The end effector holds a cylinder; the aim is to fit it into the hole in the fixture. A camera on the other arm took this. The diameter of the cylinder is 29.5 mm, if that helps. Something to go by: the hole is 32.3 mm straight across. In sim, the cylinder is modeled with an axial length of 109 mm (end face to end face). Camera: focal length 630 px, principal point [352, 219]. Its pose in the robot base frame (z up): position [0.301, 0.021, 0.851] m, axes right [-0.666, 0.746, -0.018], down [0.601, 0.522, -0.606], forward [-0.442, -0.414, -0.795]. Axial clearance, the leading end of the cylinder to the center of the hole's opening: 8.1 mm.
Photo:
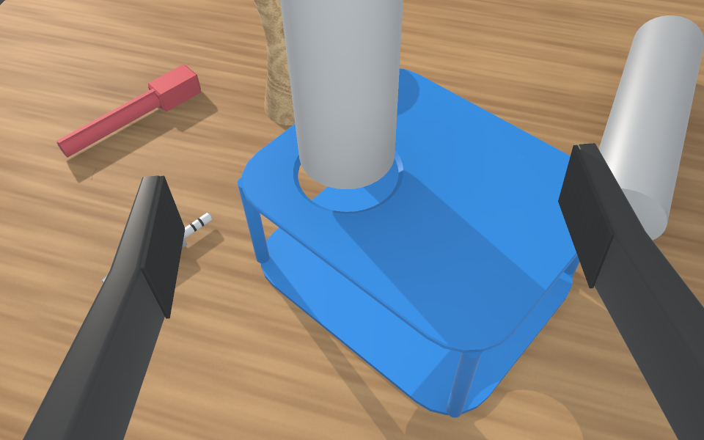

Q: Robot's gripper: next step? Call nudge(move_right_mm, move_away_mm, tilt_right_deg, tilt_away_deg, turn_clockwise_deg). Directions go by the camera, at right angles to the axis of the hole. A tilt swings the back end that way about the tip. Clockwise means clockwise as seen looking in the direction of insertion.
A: nudge(0.2, 0.0, 0, 0, 0)

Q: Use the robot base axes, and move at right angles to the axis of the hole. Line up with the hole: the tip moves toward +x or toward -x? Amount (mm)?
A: 0 mm

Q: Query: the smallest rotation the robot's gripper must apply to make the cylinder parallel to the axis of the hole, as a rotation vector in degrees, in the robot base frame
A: [0, 0, 0]

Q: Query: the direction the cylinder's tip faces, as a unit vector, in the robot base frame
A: [0.00, 0.00, -1.00]

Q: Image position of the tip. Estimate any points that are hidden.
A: [346, 152]

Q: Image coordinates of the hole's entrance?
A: [348, 170]

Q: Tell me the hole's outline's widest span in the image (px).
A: 101 px

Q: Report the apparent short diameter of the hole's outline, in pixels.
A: 75 px

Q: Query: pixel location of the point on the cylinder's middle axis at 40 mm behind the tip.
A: [343, 45]

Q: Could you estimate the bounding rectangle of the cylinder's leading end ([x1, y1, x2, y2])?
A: [299, 119, 394, 189]

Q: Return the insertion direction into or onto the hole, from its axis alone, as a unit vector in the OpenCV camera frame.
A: [0.02, 0.61, 0.80]

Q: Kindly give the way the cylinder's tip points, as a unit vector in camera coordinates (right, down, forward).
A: [0.02, 0.60, 0.80]

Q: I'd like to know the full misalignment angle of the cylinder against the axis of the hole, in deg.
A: 0 degrees
